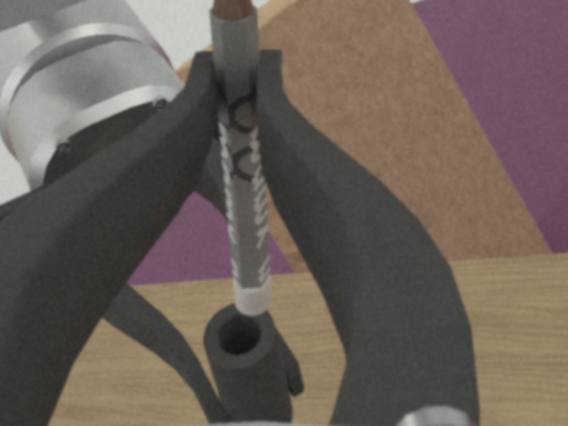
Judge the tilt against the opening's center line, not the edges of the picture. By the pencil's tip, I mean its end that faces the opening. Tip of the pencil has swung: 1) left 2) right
1
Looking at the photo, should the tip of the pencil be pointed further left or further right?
It should be pointed further right.
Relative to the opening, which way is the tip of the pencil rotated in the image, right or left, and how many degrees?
Left, 5 degrees
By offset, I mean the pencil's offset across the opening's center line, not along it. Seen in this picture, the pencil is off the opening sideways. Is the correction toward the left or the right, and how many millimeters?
Toward the left, 4.7 mm
